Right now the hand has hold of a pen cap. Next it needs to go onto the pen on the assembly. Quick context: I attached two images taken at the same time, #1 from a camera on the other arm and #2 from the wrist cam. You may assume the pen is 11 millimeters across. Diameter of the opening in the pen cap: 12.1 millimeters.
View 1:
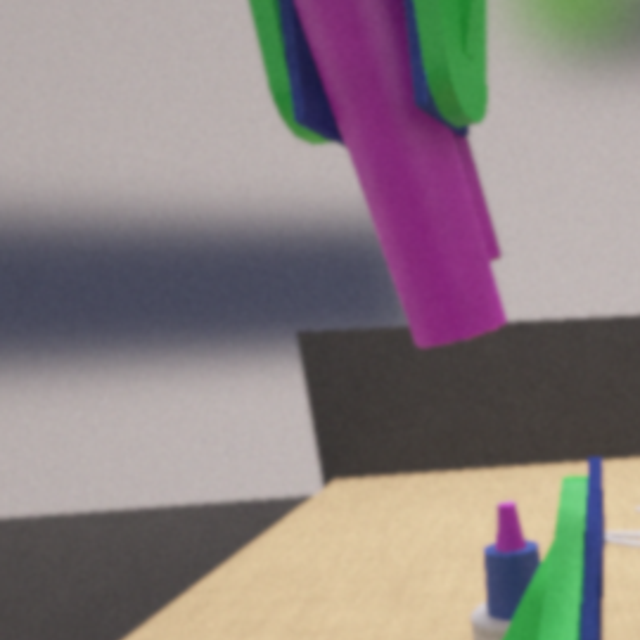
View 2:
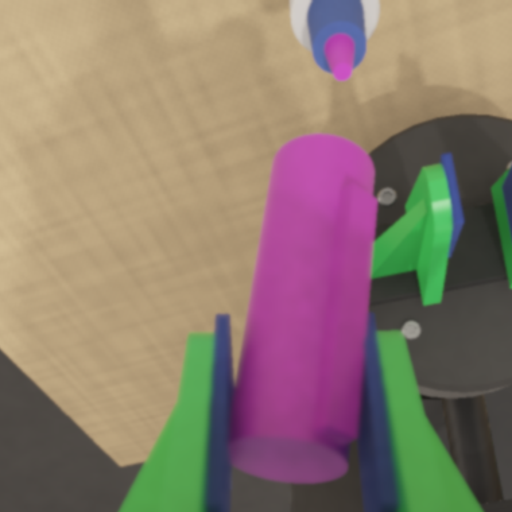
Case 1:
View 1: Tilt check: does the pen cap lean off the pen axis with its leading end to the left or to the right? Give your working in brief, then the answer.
Leading end at (462, 333)
30 mm back along its center line: (396, 130)
If it were straight, that would be at (440, 130)
The difference has a component of 42.5 px to the left
At about 6.84 px/mm, that's 42.5 / 6.84 = 6.2 mm
Its rear end leans asin(6.2 / 30) = 12° that way, so its leading end points to the right
So: right
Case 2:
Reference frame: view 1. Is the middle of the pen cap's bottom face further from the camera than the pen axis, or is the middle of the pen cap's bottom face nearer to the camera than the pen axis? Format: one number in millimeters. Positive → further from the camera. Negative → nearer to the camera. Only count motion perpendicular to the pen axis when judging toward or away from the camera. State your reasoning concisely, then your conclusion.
View 1: leading end at (462, 333), pen at (506, 504)
View 2: leading end at (322, 171), pen at (342, 72)
Let g be the gap along the axis, d the offset away from view 1's camera, and s the offset to the right in view 1
s ≈ -4.3 mm
In view 1 it looks 28.6 mm out along the axis: 0.97 g + 0.22 d = 28.6
In view 2 it looks 13.0 mm out along the axis: 0.5 g - 0.84 d - 0.19 s = 13.0
Solving: g = 28.9 mm, d = 2.7 mm
So: 2.7
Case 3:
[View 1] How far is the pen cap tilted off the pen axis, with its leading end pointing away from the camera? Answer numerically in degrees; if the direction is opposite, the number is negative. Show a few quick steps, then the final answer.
If it were straight, the pen cap would be seen about 90° from end-on
It's seen about 84° from end-on
Its rear end leans 90 - 84 = 6° nearer to the camera, so its leading end points further from the camera
So: 6
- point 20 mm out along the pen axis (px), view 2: (351, 140)
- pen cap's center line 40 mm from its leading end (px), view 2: (292, 409)
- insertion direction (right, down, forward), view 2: [-0.01, -0.81, 0.59]
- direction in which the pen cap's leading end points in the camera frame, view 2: [0.13, -0.90, 0.42]
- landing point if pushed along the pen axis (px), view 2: (313, 68)
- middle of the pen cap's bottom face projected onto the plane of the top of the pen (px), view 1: (481, 502)
